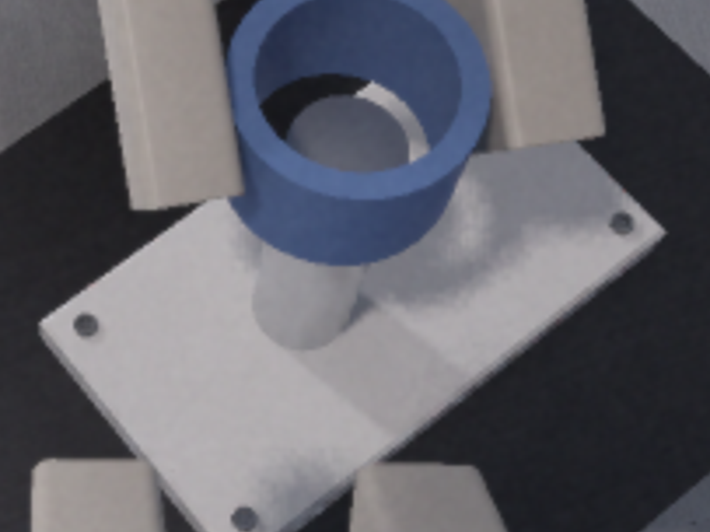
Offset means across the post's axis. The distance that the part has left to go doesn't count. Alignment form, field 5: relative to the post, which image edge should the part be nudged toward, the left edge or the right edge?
Right edge

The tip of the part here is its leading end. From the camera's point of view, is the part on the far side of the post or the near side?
The near side
